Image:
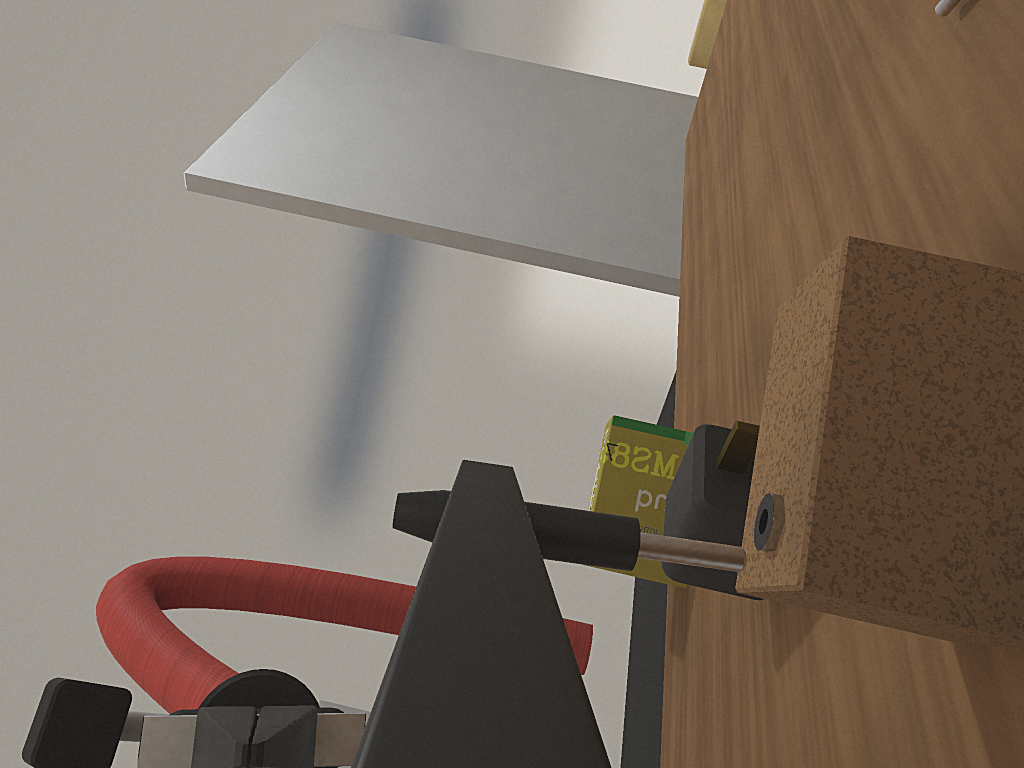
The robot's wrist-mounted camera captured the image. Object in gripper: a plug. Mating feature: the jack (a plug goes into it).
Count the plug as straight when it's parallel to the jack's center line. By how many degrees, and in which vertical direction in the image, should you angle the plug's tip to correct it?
4° down
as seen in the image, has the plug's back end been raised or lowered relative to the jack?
it's been lowered.
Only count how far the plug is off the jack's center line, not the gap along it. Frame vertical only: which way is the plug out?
Toward the bottom
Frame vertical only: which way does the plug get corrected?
Toward the top
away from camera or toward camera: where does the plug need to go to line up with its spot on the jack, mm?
away from camera, 11.5 mm
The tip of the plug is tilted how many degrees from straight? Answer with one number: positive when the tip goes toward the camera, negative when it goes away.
-6°
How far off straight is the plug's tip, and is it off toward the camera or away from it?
6°, away from the camera
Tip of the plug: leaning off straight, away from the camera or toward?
Away
